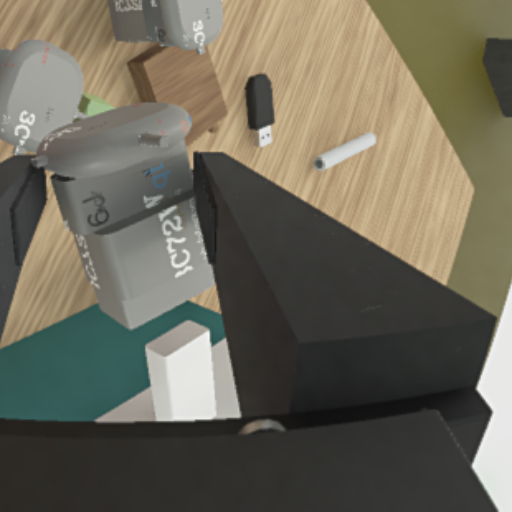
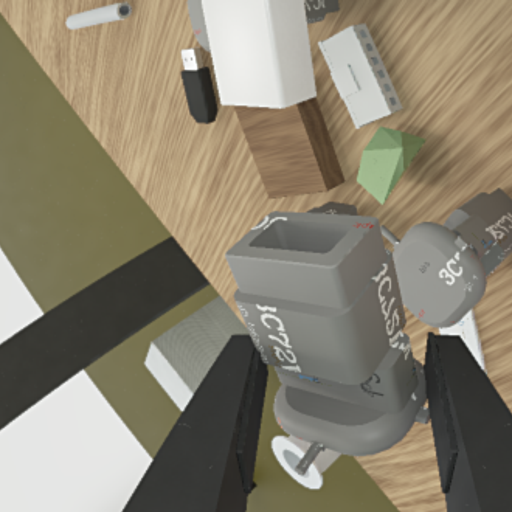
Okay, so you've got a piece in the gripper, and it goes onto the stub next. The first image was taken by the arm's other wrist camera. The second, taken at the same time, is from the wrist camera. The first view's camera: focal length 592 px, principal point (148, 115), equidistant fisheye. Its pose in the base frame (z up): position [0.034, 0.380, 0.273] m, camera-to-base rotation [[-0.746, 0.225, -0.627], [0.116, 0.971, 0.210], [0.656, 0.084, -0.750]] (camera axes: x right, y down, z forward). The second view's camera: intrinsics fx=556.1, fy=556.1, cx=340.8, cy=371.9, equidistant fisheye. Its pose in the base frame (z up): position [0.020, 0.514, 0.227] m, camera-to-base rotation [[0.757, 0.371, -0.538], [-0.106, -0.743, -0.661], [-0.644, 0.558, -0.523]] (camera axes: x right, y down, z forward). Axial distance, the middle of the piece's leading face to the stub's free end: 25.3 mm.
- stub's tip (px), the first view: (177, 337)
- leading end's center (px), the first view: (157, 297)
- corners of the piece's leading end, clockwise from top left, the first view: (99, 309), (179, 269), (216, 285), (130, 331)
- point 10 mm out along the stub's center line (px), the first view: (174, 312)
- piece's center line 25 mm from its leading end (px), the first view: (134, 217)
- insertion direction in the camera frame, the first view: [0.12, 0.97, 0.21]
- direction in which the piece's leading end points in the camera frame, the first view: [0.24, 0.95, 0.18]
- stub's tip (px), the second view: (267, 99)
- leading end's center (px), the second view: (299, 235)
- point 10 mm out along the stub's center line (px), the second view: (274, 142)
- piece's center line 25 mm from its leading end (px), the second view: (329, 328)
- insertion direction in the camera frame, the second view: [-0.11, -0.74, -0.66]
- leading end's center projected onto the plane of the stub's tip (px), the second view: (279, 116)
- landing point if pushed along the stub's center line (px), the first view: (166, 369)

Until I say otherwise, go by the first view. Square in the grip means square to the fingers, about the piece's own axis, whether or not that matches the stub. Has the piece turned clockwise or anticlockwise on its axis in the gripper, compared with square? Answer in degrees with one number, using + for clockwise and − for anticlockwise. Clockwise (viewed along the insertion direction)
-30

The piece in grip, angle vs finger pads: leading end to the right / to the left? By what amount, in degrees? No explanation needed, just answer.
13° right

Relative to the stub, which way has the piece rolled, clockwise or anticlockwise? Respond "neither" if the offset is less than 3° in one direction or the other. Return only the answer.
clockwise

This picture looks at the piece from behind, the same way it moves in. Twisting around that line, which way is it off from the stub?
Clockwise.

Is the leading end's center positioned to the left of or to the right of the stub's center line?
left

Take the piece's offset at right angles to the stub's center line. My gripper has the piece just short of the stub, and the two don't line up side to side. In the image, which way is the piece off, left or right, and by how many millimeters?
Left, 4.6 mm

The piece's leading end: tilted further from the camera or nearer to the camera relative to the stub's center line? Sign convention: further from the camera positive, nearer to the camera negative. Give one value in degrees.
-2

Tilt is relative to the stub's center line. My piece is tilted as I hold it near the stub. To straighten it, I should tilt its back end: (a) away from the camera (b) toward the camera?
b

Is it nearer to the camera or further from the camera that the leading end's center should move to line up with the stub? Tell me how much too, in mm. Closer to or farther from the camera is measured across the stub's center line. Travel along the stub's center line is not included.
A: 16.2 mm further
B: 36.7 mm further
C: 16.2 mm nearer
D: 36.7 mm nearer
A

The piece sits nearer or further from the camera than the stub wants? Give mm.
Nearer, 16.2 mm.

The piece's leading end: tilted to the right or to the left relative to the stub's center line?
right

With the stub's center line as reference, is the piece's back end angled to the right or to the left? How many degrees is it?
7° left
